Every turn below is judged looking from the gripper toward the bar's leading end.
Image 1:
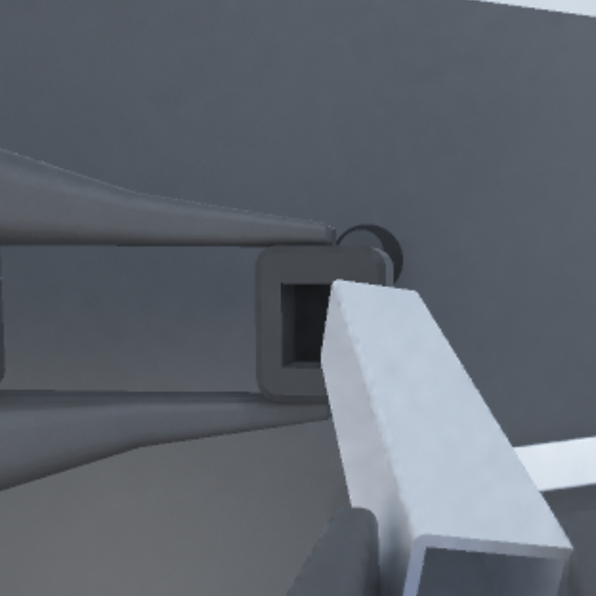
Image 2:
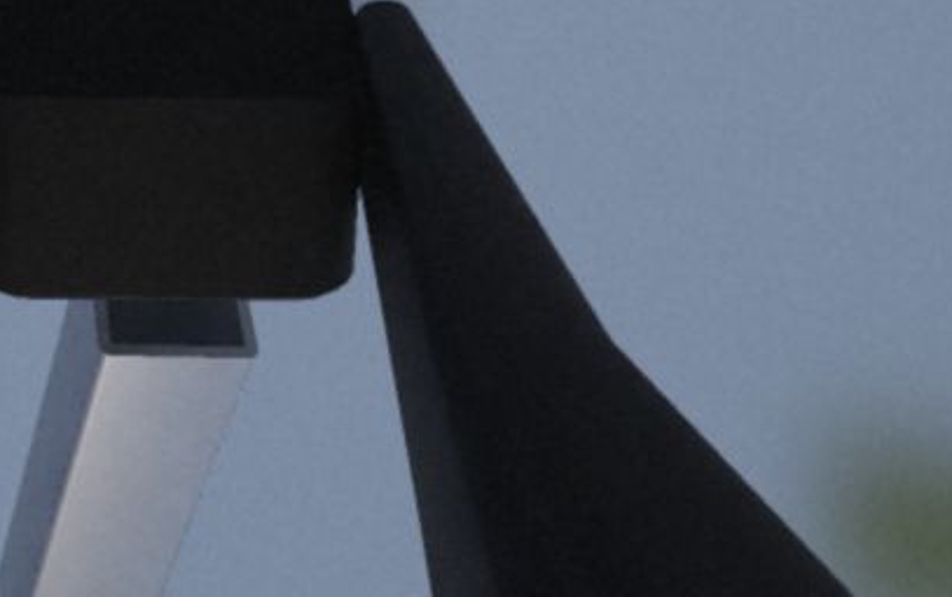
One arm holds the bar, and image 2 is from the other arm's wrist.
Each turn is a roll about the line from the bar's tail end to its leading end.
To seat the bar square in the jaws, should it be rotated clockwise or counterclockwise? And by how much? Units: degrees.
counterclockwise, 11°
